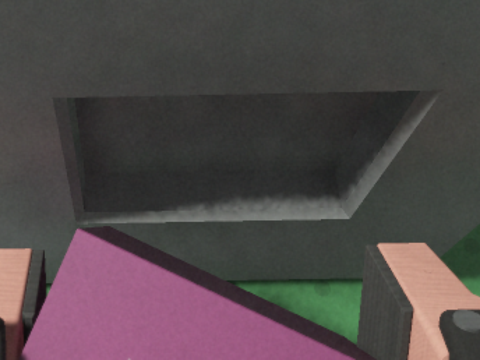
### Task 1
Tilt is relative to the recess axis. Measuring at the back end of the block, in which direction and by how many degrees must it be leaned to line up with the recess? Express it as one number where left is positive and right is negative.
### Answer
-28°
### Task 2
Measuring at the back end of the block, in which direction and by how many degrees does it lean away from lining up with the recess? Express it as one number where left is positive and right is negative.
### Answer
+28°
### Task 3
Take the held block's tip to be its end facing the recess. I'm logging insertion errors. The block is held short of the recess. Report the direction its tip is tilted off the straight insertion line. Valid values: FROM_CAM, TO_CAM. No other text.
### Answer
TO_CAM
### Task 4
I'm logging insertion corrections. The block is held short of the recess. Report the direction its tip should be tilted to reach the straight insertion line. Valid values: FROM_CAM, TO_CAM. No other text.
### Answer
FROM_CAM
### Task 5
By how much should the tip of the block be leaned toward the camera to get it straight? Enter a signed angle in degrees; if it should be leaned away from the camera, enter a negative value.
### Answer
-16°
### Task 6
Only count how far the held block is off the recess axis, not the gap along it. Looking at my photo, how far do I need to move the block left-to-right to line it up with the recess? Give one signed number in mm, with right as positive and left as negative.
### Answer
+1.2 mm
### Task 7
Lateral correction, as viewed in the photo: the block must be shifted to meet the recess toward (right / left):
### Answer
Right
